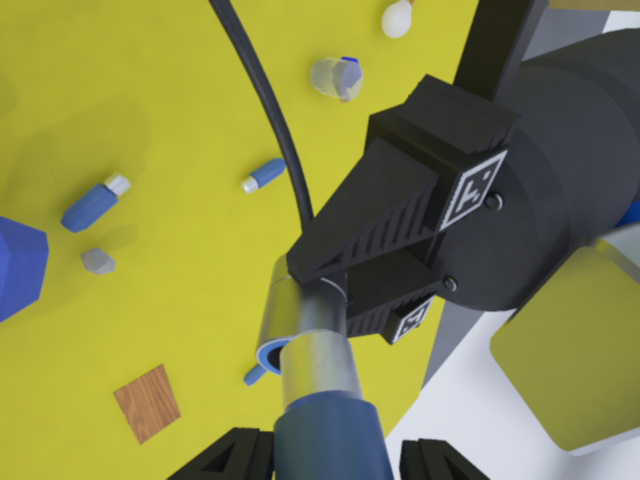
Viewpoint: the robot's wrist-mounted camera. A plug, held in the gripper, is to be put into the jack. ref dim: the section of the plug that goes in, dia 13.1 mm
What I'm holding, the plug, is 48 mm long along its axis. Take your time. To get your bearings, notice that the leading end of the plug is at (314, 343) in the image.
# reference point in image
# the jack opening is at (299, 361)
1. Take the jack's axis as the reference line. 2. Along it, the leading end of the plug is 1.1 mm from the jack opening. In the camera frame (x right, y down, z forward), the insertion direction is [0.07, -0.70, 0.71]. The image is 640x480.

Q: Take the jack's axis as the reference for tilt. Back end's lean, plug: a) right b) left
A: a

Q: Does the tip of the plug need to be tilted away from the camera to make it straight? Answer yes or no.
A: no

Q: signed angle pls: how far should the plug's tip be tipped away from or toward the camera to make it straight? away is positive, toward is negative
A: -3°

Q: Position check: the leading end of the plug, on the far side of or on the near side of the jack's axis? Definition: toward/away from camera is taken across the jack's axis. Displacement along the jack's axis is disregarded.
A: Near side

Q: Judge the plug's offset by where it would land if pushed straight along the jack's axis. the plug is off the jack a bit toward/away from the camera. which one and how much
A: toward, 10.0 mm

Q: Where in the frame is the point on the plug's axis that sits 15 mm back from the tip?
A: (326, 428)

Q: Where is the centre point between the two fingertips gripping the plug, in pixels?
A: (337, 448)

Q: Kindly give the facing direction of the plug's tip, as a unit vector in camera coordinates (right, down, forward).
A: [-0.14, -0.66, 0.74]

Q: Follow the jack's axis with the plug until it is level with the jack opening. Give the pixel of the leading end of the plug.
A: (315, 338)

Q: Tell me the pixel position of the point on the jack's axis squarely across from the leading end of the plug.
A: (299, 366)

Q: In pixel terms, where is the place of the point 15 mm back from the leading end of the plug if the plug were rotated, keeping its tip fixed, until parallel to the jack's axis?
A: (307, 431)
